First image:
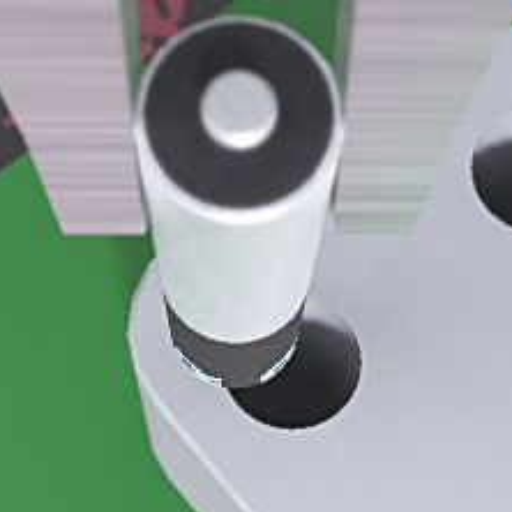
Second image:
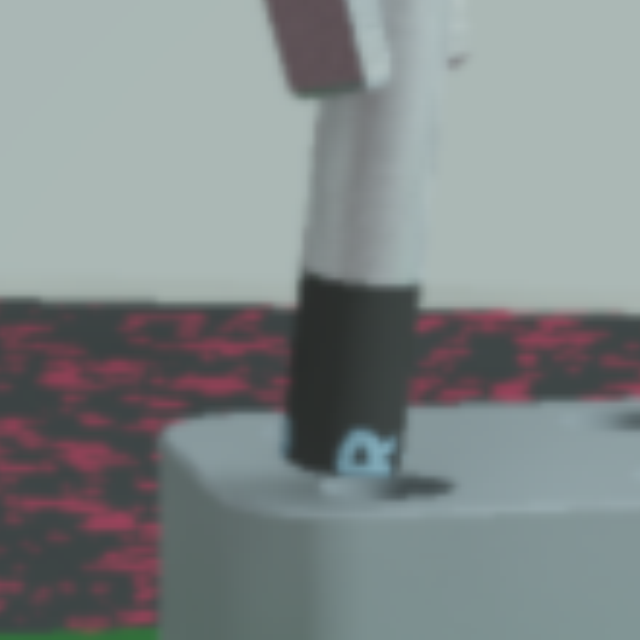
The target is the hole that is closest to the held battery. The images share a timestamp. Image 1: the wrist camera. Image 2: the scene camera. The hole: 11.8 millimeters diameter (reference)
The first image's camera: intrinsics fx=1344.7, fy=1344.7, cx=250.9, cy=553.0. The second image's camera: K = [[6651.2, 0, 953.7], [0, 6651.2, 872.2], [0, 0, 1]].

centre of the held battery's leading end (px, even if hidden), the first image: (234, 325)
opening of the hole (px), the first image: (291, 362)
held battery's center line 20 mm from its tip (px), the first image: (235, 255)
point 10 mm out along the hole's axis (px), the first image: (297, 318)
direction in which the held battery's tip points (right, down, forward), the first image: [-0.02, 0.07, 1.00]
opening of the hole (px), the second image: (388, 486)
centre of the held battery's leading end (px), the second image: (340, 464)
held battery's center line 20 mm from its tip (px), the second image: (365, 236)
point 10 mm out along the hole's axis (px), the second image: (388, 372)
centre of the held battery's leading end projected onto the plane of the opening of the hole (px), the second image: (340, 493)
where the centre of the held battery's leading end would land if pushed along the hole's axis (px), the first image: (234, 336)
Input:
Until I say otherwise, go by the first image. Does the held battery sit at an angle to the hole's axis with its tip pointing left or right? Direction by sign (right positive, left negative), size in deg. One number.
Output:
-1
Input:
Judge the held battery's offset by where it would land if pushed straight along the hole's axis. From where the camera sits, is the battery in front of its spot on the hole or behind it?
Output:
behind
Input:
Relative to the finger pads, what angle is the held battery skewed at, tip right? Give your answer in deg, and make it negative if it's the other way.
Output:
-1
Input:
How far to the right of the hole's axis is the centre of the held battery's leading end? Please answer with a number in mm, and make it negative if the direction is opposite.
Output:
-4.9
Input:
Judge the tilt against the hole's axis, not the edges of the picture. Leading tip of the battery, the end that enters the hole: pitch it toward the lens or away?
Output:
Toward the lens
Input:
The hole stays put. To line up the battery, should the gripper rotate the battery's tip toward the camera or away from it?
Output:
Rotate the tip 7° toward the camera.
